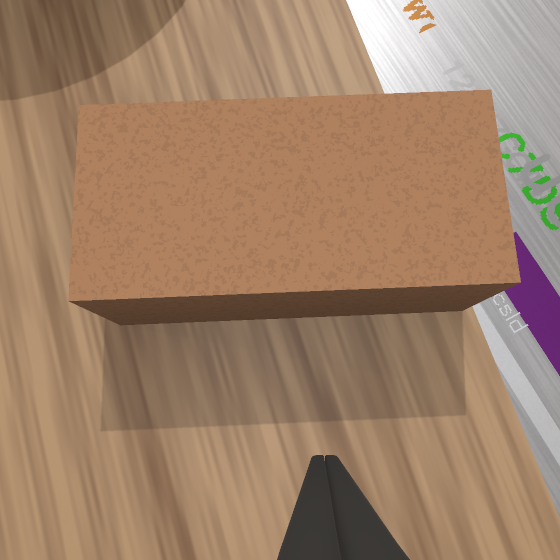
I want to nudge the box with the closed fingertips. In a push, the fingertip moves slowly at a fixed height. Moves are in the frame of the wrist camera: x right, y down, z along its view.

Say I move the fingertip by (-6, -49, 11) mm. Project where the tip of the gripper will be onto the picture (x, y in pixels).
(296, 249)

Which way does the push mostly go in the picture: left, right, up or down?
up

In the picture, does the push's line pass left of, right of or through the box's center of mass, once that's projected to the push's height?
Through it

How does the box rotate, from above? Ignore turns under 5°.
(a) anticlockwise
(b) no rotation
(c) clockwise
b
